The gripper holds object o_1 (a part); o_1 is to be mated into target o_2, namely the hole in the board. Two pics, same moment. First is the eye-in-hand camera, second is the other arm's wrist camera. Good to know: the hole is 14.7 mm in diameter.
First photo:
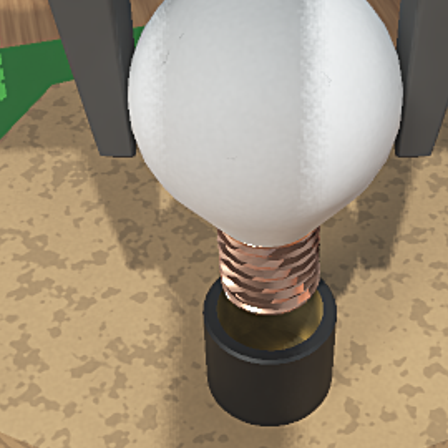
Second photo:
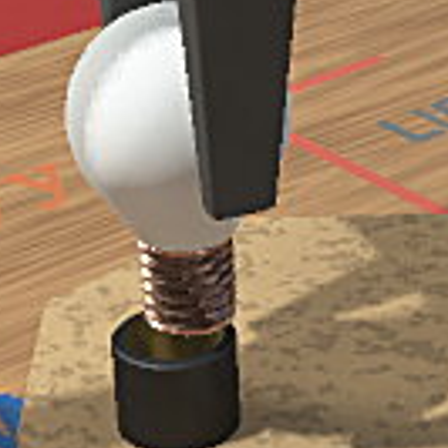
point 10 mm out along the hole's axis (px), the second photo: [169, 275]
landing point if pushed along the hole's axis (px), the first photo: [269, 291]
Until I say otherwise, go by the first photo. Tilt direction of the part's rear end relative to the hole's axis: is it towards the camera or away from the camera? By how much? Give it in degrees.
0 deg
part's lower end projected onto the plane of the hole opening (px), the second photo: [191, 330]
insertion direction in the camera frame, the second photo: [0.05, 0.91, 0.42]
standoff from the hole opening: 2.6 mm
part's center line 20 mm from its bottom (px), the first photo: [267, 173]
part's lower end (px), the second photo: [191, 315]
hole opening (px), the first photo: [269, 307]
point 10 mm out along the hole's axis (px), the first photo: [270, 258]
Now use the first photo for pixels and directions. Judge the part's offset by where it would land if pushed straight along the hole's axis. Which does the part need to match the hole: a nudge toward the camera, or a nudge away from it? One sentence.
It needs a nudge toward the camera.
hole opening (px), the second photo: [173, 334]
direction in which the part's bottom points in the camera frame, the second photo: [0.05, 0.92, 0.40]
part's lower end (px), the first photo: [269, 279]
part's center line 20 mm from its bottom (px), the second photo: [183, 193]
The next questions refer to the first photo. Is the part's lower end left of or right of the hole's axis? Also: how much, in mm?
0.0 mm
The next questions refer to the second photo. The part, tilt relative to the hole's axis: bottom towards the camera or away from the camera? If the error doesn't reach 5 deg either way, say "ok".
ok
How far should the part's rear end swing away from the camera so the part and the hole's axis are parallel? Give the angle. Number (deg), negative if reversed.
-1
